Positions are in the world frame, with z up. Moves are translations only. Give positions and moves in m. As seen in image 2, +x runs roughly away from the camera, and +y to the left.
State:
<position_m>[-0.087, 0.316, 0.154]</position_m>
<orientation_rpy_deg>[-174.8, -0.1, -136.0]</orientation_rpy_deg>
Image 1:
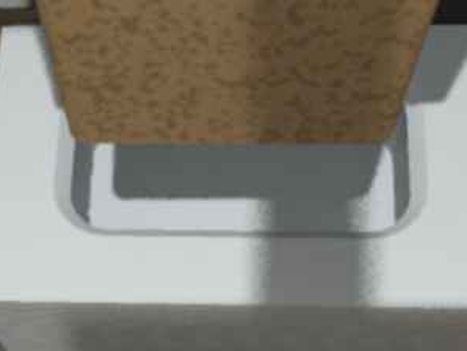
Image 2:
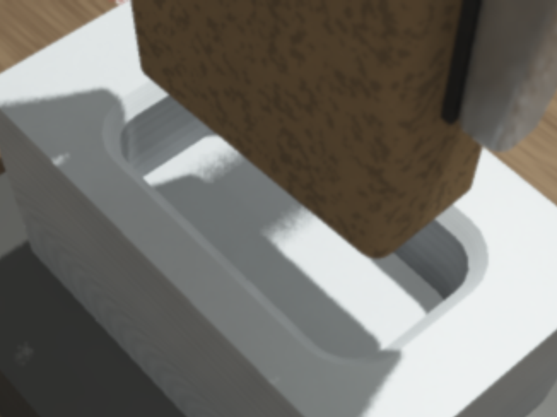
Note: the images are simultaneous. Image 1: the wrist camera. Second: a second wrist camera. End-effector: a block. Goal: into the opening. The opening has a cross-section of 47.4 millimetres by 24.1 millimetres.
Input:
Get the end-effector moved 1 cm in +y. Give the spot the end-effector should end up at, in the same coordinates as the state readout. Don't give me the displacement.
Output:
[-0.087, 0.326, 0.154]

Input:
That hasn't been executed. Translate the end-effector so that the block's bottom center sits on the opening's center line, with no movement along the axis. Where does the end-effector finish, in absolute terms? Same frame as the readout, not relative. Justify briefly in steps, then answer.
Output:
Now at [-0.087, 0.316, 0.154]
Move by [0.001, 0.001, 0.000]
x: -0.087 + 0.001 = -0.086
y: 0.316 + 0.001 = 0.317
z: 0.154 + 0.000 = 0.154
Answer: [-0.086, 0.317, 0.154]
